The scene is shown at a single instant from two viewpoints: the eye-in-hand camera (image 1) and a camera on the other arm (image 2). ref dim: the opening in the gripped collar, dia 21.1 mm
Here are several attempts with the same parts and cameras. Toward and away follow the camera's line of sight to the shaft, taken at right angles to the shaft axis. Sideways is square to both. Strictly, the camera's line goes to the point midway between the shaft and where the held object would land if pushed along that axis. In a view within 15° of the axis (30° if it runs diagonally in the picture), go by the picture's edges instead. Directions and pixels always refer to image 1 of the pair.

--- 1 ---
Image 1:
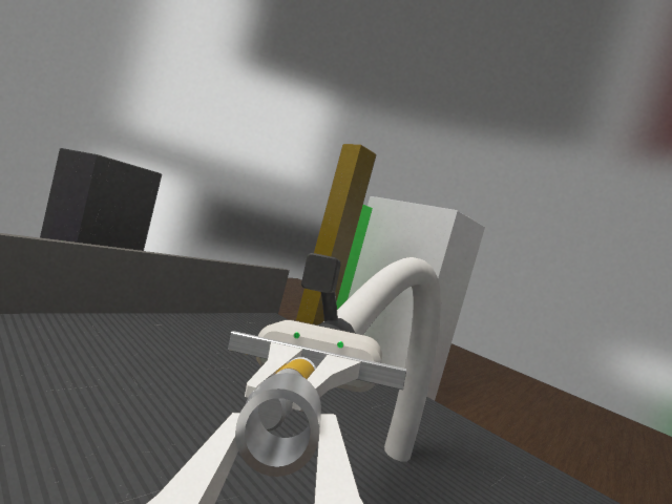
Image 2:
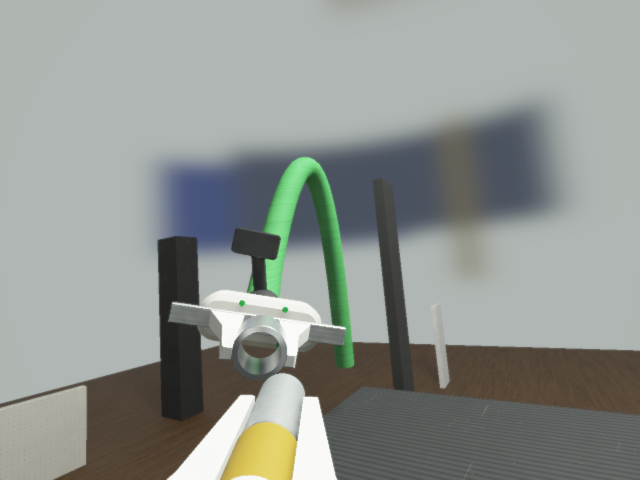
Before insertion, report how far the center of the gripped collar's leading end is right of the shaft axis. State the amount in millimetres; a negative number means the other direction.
15.7

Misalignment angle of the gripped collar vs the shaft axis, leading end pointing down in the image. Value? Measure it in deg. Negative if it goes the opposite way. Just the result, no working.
-0.3

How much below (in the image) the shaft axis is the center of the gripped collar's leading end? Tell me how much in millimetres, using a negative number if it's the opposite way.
-7.8
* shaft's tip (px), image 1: [264, 410]
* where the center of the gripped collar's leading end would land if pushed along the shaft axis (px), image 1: [299, 393]
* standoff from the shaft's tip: 20.4 mm

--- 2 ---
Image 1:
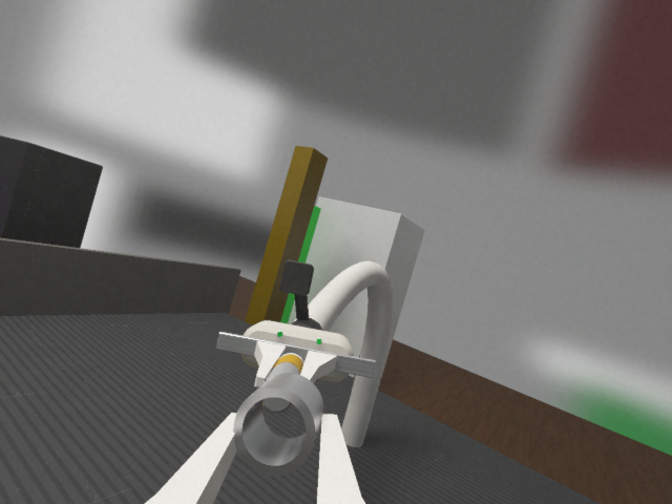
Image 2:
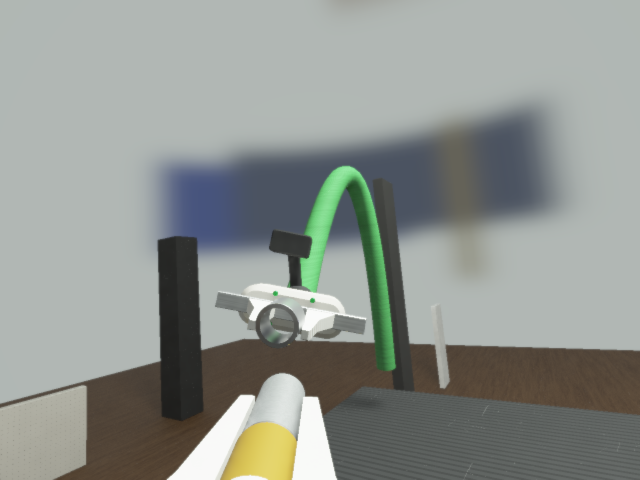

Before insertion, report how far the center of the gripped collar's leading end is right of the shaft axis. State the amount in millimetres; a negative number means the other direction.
7.6

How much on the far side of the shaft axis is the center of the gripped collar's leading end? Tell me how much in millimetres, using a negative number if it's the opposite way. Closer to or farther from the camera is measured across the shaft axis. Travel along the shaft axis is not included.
-16.5
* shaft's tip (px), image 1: [276, 395]
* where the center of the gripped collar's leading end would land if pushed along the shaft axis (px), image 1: [301, 372]
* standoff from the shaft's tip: 58.3 mm

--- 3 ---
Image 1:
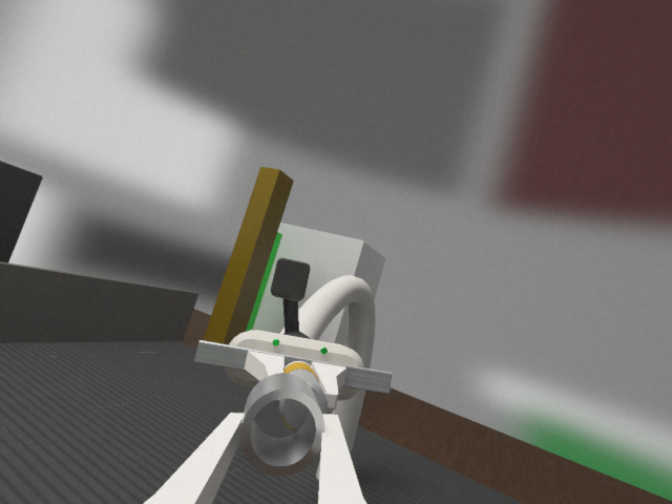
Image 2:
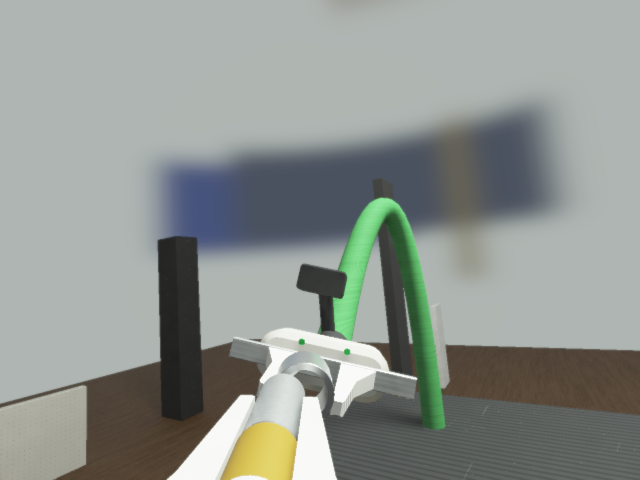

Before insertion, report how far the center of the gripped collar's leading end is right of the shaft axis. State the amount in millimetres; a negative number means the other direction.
-8.8

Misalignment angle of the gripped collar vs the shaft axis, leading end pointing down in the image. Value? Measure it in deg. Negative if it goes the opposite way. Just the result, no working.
-5.5

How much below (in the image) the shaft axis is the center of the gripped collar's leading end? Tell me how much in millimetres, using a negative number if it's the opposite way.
-0.5
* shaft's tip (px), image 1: [304, 408]
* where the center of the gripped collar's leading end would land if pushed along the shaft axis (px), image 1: [281, 407]
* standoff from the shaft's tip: 2.4 mm
